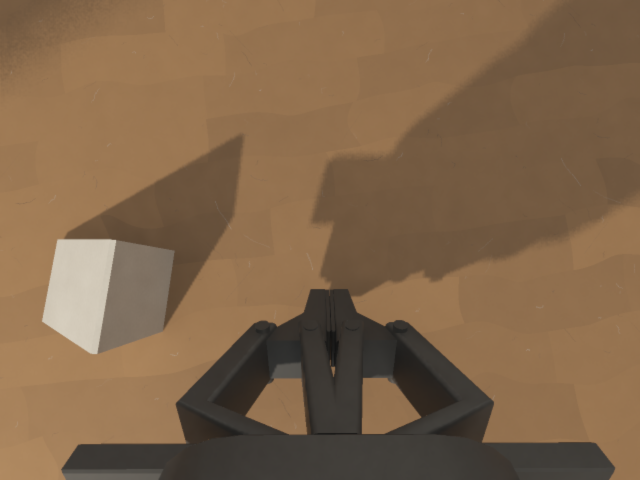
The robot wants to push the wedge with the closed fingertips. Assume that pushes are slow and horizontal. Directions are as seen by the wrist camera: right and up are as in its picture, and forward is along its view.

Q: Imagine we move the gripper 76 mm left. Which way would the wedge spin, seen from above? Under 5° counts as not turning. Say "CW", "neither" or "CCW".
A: CW

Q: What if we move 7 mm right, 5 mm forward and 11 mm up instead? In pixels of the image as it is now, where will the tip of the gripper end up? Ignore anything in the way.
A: (345, 277)

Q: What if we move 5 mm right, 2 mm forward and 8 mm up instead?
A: (340, 283)

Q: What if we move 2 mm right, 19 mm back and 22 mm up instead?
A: (337, 253)
